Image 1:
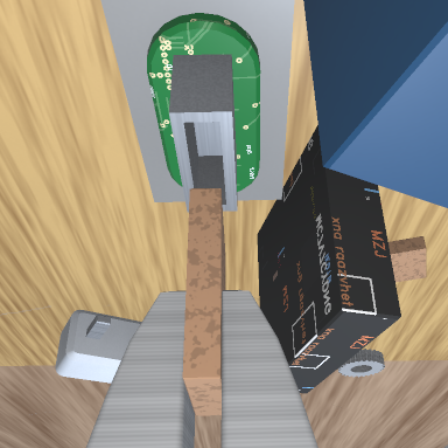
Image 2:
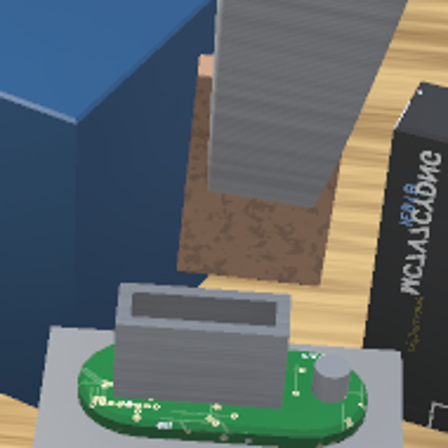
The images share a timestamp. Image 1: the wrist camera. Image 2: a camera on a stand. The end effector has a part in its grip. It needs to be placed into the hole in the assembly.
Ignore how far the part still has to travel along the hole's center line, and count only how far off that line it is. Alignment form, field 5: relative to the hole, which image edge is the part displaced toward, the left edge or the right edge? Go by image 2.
Right edge
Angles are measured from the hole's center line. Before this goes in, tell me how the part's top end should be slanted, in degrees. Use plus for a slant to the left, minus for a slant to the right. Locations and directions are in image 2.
+2°
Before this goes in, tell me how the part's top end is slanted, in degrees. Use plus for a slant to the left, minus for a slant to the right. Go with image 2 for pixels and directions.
-2°
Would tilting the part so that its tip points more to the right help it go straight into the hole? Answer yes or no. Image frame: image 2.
yes
